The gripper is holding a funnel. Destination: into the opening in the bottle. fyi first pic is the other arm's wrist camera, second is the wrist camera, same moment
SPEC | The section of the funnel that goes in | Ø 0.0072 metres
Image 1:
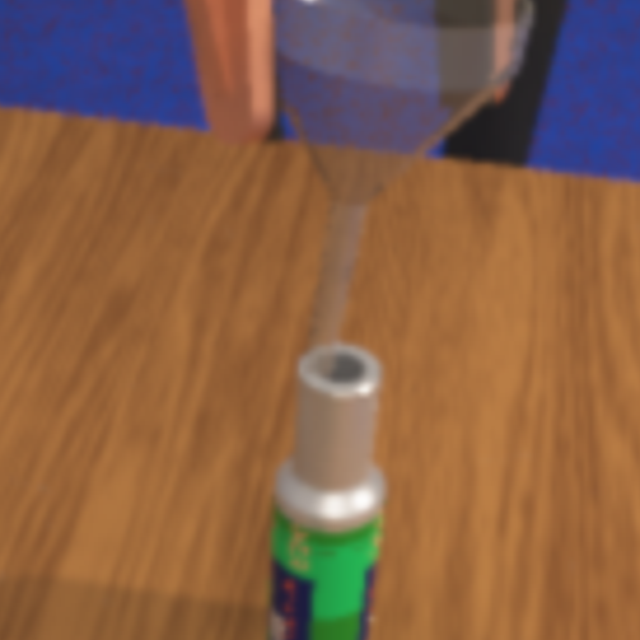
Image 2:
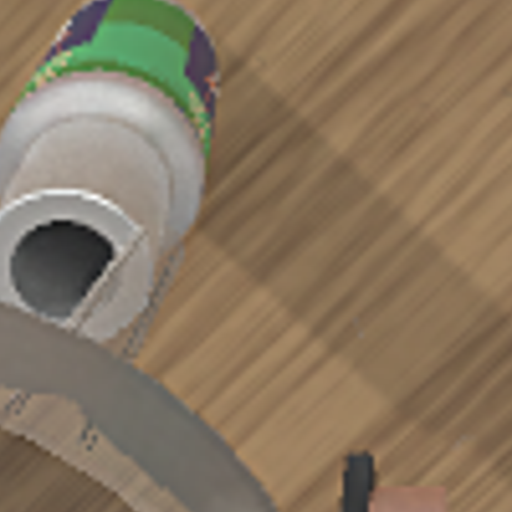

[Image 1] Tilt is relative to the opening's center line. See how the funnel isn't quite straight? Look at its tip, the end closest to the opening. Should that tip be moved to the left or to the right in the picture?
Right

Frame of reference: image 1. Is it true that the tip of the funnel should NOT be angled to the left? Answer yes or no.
yes

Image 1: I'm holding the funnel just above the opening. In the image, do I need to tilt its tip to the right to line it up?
Yes

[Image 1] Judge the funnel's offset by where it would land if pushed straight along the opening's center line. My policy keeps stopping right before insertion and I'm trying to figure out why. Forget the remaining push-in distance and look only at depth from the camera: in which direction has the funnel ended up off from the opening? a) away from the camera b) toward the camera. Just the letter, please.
b

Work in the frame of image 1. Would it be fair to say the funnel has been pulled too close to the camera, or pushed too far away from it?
pulled

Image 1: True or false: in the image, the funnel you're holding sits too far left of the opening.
True

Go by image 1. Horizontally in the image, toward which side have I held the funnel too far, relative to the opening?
The left.

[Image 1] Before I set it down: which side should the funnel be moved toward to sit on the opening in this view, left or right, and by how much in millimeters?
Right, 5 millimeters

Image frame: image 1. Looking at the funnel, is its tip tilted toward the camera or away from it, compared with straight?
toward

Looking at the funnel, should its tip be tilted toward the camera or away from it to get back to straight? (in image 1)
away
